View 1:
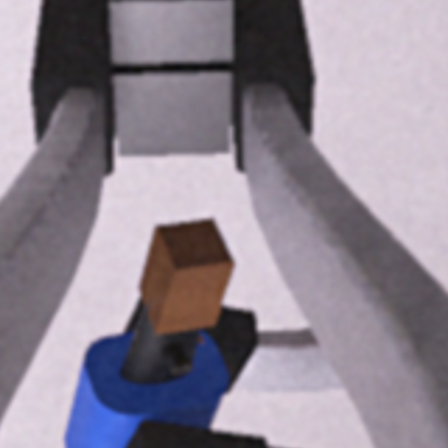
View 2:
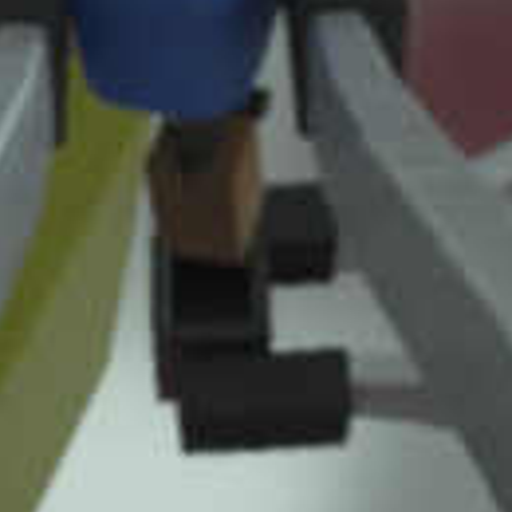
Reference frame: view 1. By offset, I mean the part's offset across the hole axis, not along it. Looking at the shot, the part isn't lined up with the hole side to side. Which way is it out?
Right
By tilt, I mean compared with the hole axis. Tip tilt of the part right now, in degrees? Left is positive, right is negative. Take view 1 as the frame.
-10.9°
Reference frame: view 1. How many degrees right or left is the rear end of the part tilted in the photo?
10.9° left.
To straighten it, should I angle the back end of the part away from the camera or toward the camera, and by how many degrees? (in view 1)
Toward the camera, 3.5 degrees
